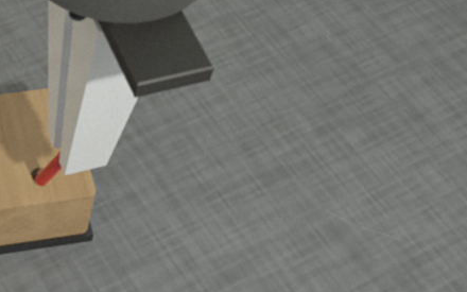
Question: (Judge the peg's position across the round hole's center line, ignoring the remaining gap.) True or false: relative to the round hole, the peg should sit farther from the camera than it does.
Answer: True
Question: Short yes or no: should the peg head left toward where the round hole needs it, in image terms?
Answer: Yes
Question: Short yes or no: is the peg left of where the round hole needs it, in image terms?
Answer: No
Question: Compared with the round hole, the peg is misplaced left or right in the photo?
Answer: Right
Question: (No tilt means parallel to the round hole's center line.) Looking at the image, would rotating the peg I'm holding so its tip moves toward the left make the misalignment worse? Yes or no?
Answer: Yes
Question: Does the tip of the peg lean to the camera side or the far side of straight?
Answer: It leans to the far side, by 10.8°.
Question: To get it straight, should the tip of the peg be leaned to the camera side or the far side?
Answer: Lean it 10.8° to the camera side.
